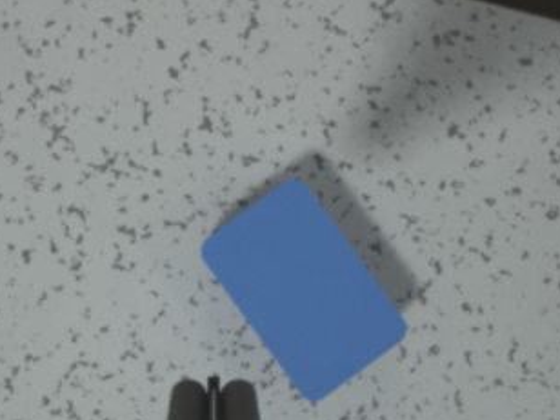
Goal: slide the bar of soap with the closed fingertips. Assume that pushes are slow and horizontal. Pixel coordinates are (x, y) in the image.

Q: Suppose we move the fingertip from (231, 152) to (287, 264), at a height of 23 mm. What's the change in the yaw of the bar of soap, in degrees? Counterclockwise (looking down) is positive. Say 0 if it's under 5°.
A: 0
